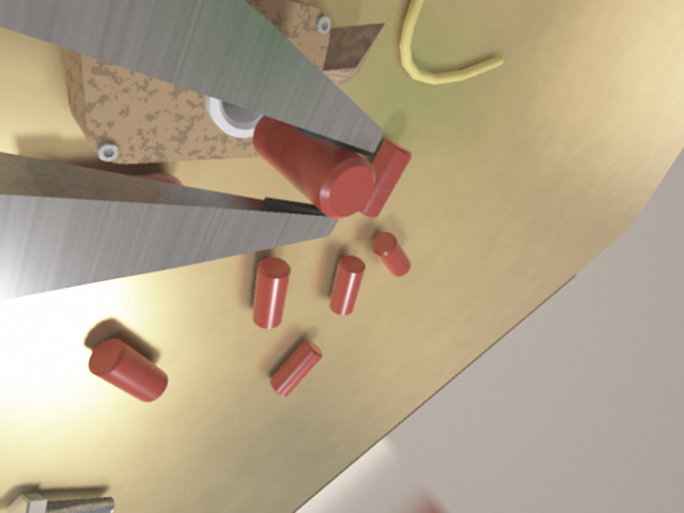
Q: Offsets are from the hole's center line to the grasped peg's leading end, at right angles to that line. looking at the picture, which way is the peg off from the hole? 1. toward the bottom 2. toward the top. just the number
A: 1

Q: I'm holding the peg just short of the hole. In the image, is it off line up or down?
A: down

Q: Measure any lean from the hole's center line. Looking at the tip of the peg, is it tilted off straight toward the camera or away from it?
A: Away

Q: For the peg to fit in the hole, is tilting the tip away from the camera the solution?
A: No

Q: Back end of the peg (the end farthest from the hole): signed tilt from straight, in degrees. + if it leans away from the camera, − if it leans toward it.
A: -5°

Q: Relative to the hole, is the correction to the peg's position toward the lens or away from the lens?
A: Toward the lens

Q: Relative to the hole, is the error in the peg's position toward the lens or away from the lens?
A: Away from the lens
